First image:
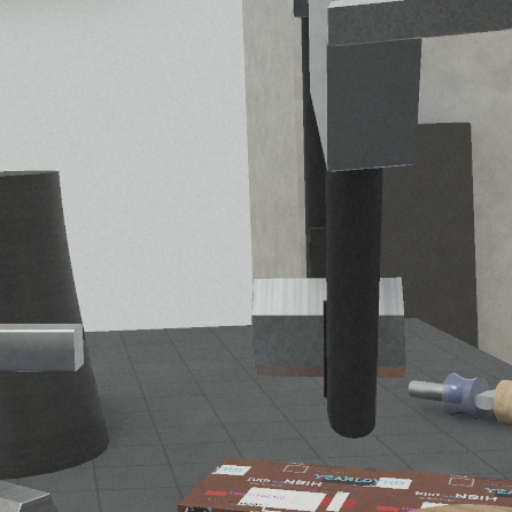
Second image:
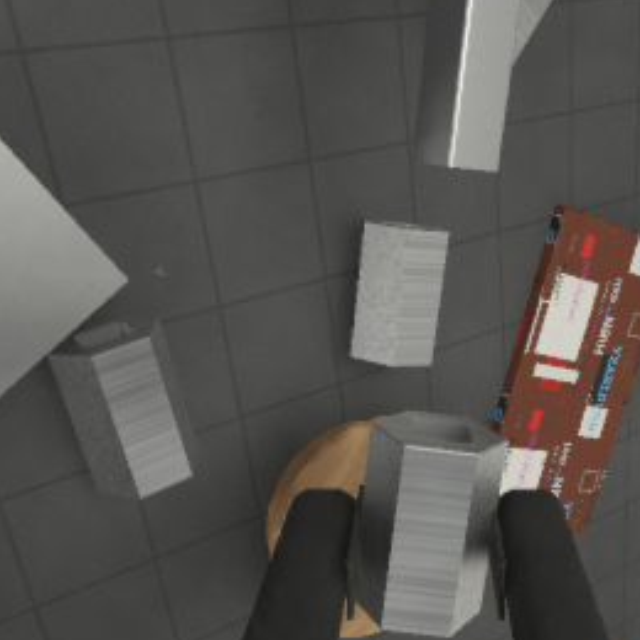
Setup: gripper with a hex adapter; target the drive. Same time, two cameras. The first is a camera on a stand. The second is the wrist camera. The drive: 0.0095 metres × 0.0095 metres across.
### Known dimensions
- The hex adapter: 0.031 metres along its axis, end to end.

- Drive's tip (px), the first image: (78, 347)
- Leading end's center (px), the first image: (255, 327)
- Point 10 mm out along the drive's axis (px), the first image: (122, 347)
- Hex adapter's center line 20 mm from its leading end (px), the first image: (349, 327)
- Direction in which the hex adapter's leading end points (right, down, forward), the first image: [-0.97, 0.03, 0.25]
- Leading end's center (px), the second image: (440, 430)
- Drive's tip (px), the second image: (454, 166)
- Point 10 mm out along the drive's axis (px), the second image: (446, 235)
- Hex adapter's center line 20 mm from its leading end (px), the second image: (424, 544)
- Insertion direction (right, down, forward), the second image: [0.11, -0.94, -0.31]
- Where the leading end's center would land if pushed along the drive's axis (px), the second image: (473, 169)
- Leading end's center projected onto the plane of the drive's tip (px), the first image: (77, 328)

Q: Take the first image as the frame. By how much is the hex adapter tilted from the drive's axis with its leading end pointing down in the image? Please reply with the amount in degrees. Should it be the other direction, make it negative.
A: 0

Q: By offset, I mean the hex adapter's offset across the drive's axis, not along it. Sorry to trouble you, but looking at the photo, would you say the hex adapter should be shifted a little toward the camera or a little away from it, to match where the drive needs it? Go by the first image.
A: away

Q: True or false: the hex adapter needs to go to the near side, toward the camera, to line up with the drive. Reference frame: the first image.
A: False

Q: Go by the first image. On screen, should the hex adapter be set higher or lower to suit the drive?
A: lower

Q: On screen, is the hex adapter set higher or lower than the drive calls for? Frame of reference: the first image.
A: higher

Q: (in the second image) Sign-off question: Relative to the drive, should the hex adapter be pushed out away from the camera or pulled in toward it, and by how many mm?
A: Out away from the camera, 3.4 mm

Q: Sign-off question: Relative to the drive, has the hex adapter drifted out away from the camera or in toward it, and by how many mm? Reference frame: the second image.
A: In toward the camera, 3.4 mm

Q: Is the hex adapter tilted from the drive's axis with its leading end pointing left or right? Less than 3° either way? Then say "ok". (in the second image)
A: ok
